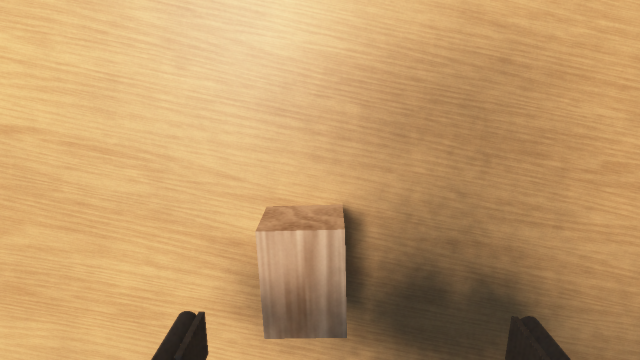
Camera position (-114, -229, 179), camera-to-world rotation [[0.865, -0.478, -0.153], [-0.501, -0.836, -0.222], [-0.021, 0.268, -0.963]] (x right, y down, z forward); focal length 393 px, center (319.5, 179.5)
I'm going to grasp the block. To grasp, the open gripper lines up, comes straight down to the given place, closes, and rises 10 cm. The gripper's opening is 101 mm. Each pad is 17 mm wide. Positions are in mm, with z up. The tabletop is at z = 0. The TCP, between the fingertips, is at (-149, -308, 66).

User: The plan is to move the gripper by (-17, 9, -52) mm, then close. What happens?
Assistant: It's held firmly, and lifts cleanly.

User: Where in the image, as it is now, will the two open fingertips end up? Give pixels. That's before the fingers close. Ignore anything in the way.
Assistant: (199, 262) and (415, 265)

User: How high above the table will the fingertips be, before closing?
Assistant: 13 mm

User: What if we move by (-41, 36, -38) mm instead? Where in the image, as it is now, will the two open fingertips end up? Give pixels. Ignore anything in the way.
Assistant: (107, 251) and (343, 254)

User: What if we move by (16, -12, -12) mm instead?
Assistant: (270, 318) and (546, 322)

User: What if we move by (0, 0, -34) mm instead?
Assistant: (231, 280) and (471, 283)

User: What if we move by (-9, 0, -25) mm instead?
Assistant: (208, 301) and (459, 305)

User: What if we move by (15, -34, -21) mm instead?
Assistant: (299, 345) and (552, 350)
